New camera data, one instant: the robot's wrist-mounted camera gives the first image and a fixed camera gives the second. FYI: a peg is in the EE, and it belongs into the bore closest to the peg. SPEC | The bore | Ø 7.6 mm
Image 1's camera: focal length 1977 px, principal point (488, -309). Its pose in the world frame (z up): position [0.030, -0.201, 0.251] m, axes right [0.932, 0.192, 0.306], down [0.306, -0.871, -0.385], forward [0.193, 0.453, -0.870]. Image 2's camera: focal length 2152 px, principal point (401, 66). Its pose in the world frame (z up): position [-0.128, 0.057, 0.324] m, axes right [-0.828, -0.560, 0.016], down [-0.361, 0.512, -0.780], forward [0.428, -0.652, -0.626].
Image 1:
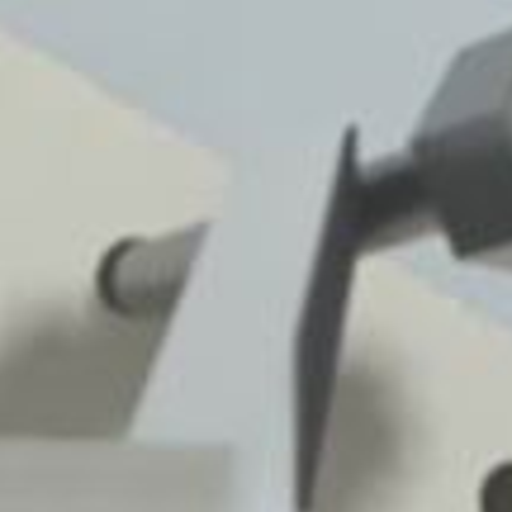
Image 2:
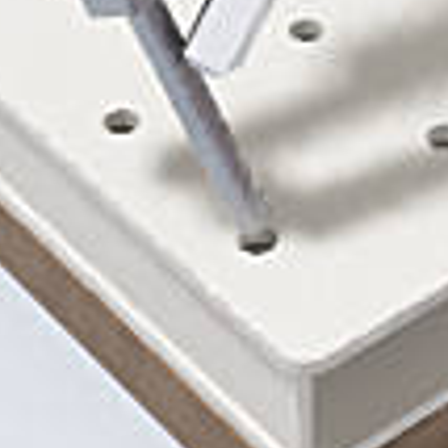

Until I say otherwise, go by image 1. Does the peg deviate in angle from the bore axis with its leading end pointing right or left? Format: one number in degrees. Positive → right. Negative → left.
-21
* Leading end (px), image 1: (150, 280)
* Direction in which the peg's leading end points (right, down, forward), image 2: [0.34, 0.78, 0.53]
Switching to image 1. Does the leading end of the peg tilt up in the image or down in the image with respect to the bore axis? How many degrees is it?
Down, 4°
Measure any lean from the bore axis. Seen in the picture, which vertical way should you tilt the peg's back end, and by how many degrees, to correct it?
Down, 4°
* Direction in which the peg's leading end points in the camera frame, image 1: [-0.63, 0.37, 0.68]
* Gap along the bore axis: 4.0 mm
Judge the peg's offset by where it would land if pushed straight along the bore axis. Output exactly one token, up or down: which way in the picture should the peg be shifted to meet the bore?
up
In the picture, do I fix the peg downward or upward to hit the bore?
Fix it upward in the picture.
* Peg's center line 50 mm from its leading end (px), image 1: (477, 172)
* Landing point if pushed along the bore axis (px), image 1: (143, 285)
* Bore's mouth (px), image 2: (257, 240)
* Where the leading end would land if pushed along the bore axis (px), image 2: (254, 236)
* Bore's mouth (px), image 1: (135, 276)
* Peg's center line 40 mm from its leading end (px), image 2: (166, 49)
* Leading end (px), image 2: (253, 220)
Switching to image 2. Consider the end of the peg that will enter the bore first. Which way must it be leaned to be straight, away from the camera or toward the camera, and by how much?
Away from the camera, 6°
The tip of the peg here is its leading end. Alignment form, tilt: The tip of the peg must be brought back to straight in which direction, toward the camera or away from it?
The tip must be brought back 6° away from the camera.
